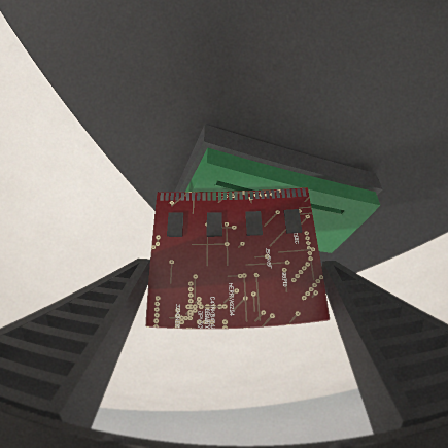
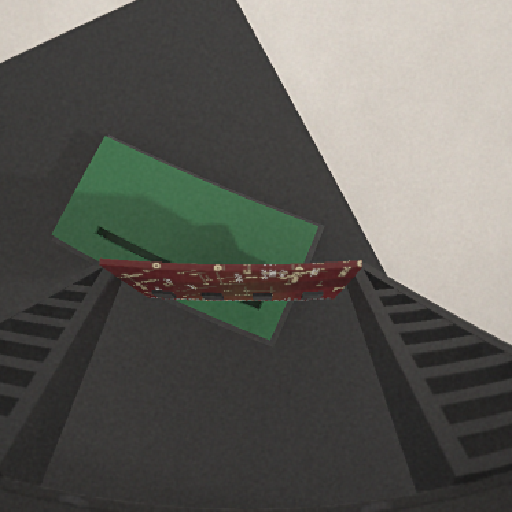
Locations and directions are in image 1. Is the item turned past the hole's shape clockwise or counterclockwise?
counterclockwise
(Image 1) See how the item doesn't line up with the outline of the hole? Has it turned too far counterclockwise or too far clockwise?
counterclockwise
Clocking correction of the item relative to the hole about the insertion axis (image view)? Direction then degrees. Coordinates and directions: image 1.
CW 23 deg
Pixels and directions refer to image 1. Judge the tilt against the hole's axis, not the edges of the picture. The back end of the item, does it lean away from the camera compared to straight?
Yes
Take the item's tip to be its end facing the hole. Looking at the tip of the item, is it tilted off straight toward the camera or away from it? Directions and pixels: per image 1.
Toward
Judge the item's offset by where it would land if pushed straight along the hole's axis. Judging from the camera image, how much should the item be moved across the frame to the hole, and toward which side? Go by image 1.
20 mm toward the right
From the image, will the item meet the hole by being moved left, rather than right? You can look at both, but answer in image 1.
No
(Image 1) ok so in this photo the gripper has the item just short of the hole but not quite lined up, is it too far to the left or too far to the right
too far to the left
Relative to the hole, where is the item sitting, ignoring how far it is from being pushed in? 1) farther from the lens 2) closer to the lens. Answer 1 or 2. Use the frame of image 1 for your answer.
2
